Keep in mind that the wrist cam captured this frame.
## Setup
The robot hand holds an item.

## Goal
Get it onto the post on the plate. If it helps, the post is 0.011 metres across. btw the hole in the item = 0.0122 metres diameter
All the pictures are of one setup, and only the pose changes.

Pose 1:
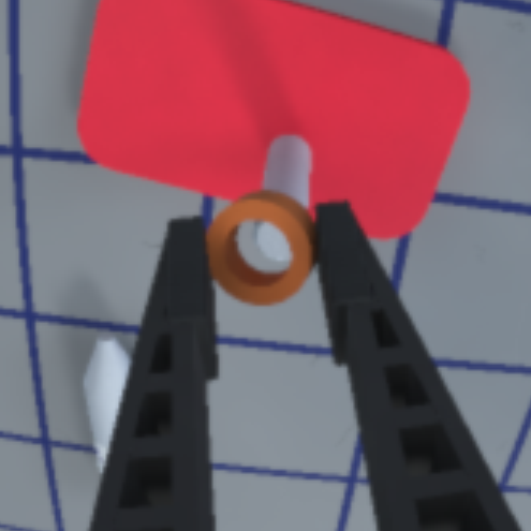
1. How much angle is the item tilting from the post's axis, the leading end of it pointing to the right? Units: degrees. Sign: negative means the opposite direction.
12
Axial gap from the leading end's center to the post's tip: 12.8 mm

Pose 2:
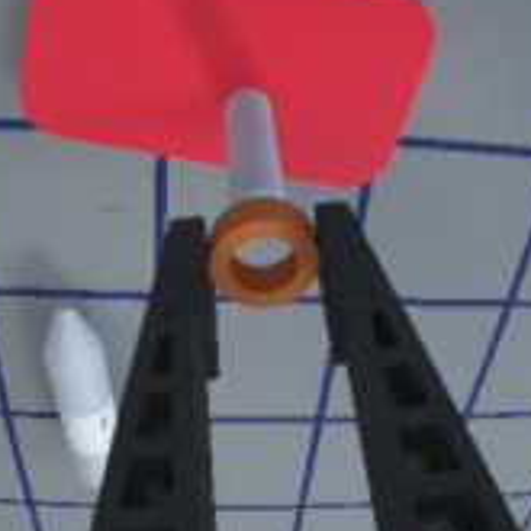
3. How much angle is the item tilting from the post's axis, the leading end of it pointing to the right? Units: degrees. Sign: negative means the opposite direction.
0
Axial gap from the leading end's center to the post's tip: 8.3 mm

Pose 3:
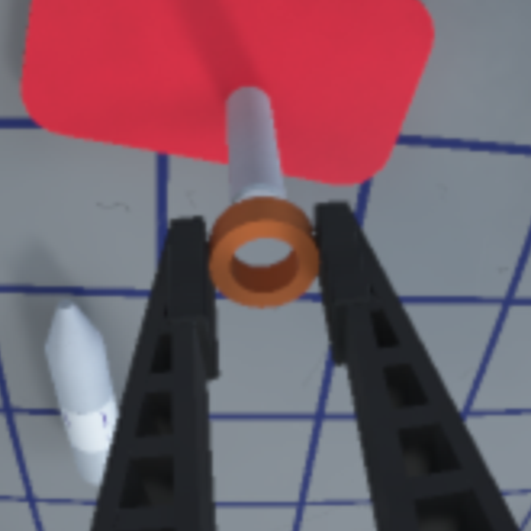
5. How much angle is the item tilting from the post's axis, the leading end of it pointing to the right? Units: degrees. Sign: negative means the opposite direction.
0
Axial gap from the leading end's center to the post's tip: 9.9 mm

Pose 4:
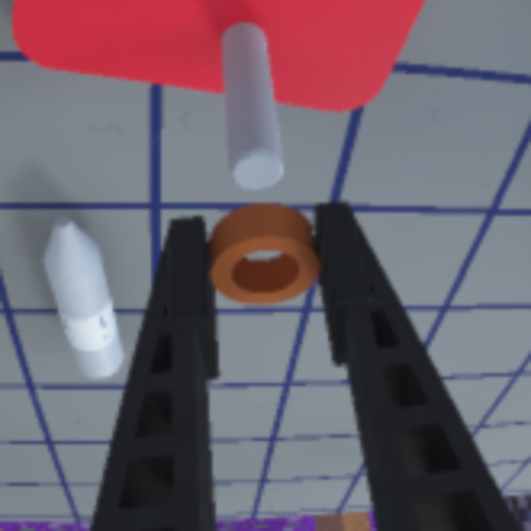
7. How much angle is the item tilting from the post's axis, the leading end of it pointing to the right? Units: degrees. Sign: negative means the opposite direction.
0
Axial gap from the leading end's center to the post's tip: 17.6 mm

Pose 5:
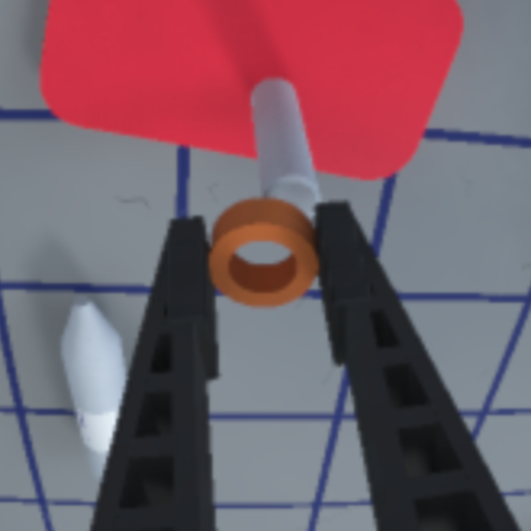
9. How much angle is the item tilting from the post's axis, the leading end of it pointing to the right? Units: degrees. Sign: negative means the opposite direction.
5
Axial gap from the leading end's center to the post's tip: 6.5 mm

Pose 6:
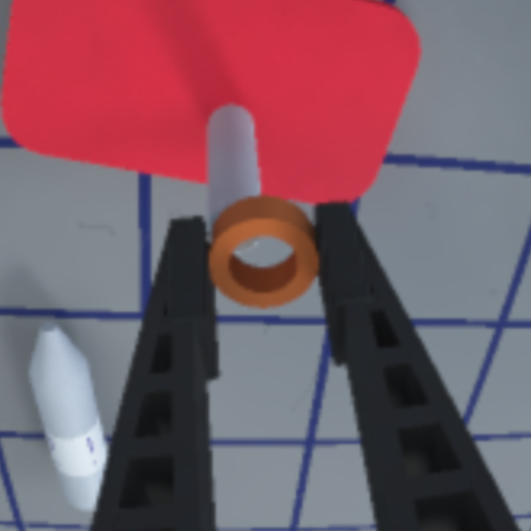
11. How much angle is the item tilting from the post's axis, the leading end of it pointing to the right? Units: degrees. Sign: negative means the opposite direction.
3
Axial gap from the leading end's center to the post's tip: 4.5 mm
